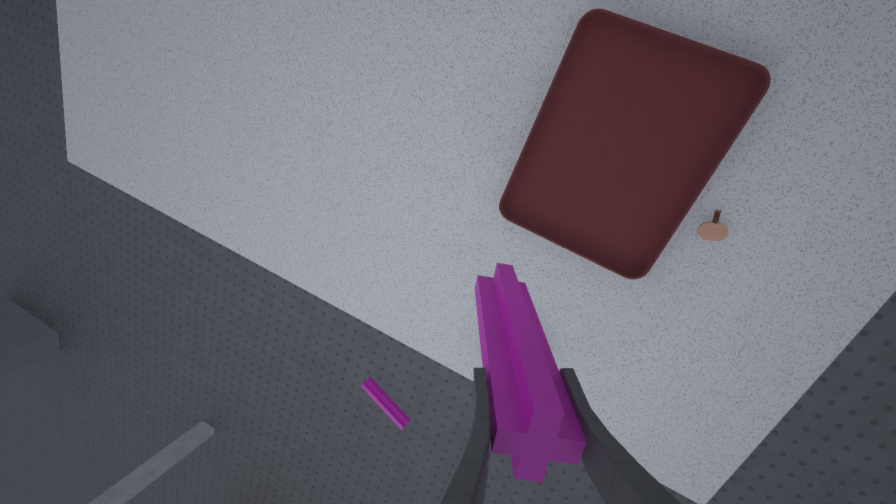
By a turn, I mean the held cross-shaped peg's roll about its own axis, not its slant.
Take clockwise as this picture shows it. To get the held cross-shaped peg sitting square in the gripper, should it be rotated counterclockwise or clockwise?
counterclockwise

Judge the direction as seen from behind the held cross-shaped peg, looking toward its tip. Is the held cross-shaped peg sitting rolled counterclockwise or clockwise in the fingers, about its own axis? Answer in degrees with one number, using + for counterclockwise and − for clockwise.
-9.5
